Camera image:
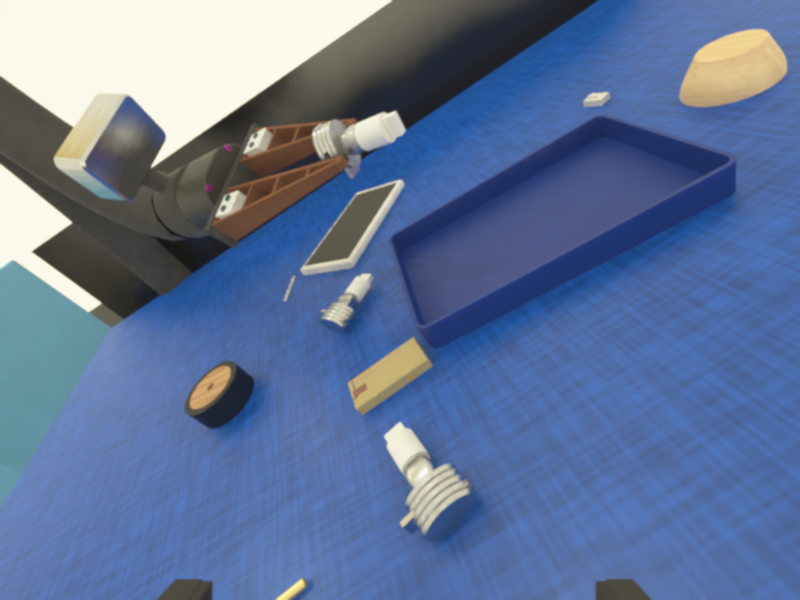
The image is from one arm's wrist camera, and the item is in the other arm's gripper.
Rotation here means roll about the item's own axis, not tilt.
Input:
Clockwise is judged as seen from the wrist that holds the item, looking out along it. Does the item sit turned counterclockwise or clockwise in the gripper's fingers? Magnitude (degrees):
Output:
Counterclockwise, 19 degrees
